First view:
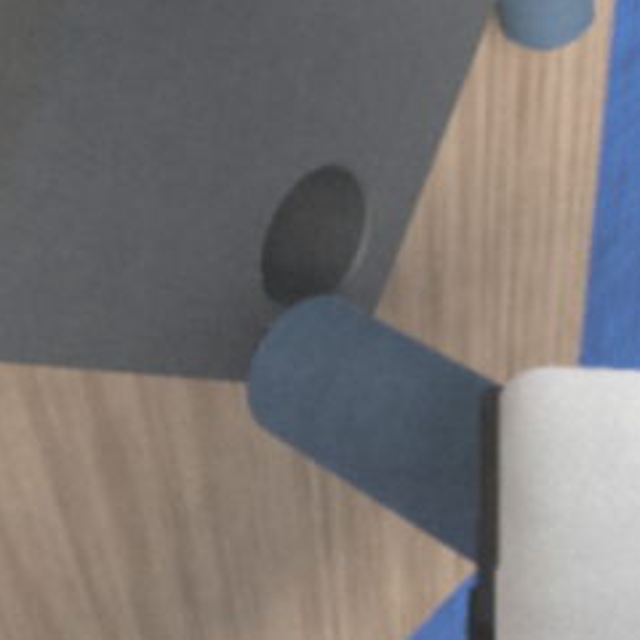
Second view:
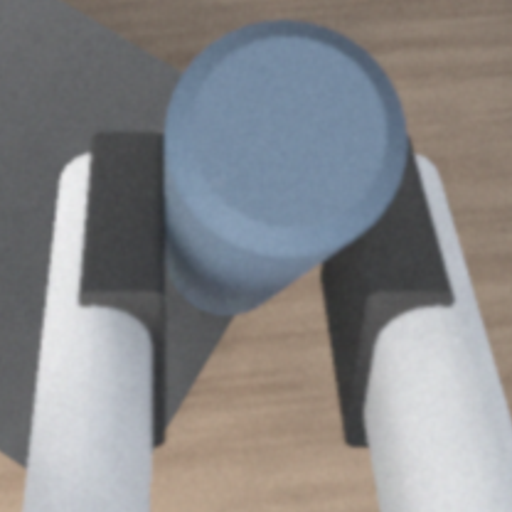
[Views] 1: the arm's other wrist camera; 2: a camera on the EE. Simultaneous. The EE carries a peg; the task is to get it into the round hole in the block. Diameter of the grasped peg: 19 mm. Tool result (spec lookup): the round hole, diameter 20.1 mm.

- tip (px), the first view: [294, 359]
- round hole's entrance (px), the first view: [319, 242]
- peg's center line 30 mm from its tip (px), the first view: [474, 465]
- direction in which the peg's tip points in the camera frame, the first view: [-0.76, -0.44, 0.47]
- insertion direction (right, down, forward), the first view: [-0.81, -0.43, 0.40]
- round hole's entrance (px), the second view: [167, 189]
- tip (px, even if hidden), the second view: [226, 254]
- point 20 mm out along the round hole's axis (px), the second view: [171, 157]
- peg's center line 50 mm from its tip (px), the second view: [249, 208]
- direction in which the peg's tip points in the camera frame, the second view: [0.00, 0.19, 0.98]
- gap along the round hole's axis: 7 mm
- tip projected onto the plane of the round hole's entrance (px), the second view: [223, 262]
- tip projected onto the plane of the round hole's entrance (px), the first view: [255, 339]
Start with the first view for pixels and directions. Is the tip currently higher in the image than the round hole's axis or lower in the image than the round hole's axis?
lower
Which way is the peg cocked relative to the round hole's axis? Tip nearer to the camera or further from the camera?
further
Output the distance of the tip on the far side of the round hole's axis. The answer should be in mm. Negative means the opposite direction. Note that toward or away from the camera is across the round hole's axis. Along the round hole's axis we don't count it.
-3
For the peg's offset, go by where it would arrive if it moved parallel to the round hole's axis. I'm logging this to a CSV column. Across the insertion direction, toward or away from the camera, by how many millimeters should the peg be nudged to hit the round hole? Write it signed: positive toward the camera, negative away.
-3
